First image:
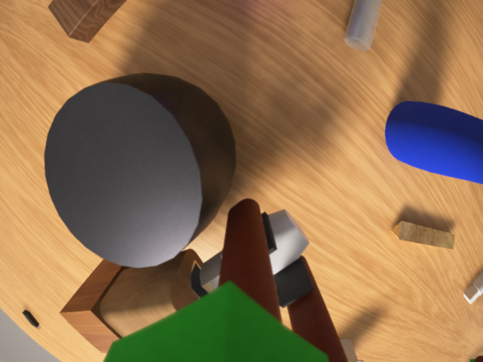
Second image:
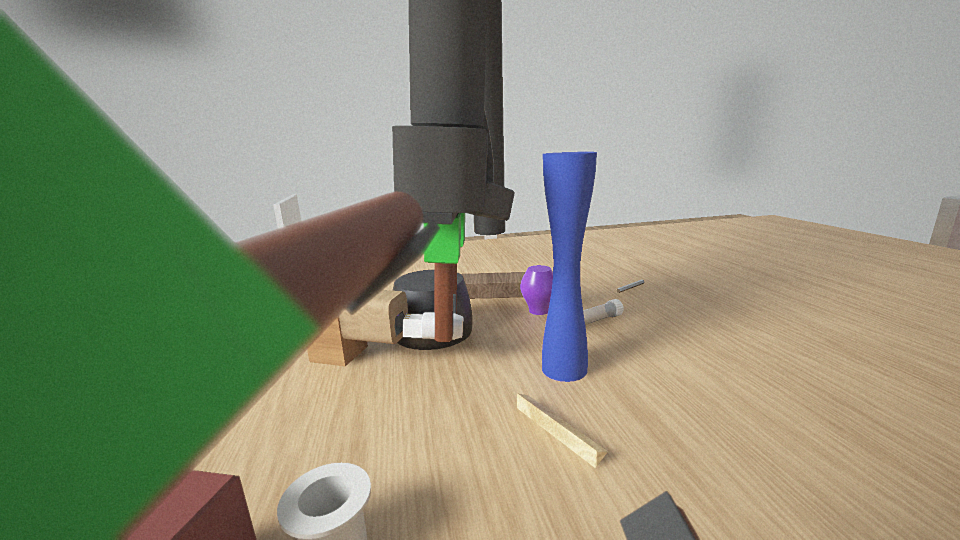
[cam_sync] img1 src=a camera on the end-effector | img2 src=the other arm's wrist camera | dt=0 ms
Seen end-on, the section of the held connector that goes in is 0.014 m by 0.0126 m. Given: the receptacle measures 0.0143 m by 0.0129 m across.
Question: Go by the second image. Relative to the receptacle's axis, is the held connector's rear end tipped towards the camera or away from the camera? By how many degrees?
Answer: 15° away
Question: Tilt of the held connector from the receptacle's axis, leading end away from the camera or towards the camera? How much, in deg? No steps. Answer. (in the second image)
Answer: 15° towards
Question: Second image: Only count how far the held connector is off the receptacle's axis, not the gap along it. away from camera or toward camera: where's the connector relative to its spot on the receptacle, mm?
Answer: toward camera, 1.0 mm
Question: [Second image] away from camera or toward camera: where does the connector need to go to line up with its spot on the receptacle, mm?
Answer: away from camera, 1.0 mm
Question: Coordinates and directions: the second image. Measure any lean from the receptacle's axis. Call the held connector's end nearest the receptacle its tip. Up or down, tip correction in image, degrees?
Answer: Up 3°
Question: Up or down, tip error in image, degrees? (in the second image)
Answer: Down 3°
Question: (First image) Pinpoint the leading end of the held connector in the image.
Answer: [211, 283]
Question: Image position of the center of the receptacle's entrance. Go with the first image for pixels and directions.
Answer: [201, 284]
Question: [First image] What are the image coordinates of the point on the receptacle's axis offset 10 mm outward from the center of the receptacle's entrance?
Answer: [222, 278]
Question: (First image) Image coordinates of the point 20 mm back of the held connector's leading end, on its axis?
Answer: [250, 258]
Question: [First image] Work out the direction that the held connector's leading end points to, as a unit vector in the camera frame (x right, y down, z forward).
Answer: [-0.77, 0.62, 0.16]
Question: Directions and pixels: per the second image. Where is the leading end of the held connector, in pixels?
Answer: [404, 324]
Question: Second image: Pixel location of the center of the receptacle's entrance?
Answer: [400, 323]
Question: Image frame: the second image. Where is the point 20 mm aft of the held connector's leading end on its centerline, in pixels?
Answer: [432, 325]
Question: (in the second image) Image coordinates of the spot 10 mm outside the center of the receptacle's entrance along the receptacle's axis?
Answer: [412, 324]
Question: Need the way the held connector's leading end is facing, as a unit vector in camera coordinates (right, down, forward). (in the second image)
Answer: [-1.00, -0.04, 0.01]
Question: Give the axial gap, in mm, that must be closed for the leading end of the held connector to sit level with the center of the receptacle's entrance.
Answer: 4.4 mm
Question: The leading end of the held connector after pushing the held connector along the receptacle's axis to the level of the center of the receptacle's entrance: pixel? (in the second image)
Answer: [399, 324]
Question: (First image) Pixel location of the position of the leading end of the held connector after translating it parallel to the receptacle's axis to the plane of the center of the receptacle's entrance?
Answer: [202, 286]
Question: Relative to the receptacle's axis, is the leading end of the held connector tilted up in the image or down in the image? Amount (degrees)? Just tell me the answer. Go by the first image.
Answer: 14° down
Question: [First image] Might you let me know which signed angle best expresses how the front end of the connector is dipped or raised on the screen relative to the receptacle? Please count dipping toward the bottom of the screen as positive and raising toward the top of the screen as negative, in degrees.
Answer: +14°
